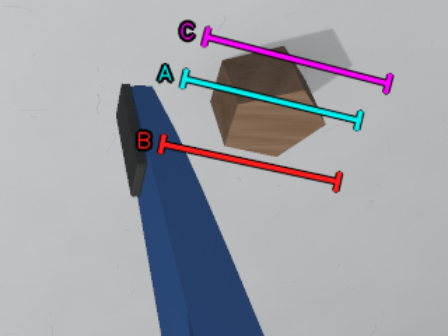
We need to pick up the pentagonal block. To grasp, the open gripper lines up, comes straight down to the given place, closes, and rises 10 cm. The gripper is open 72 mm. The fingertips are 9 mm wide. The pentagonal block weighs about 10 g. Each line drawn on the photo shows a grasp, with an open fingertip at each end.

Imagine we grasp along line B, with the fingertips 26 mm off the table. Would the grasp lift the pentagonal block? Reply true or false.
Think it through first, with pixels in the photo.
Open fingertips: [162, 144] and [337, 181]
Way in: clear.
Between the pads: nothing. They close 4 mm short of it.
Answer: false
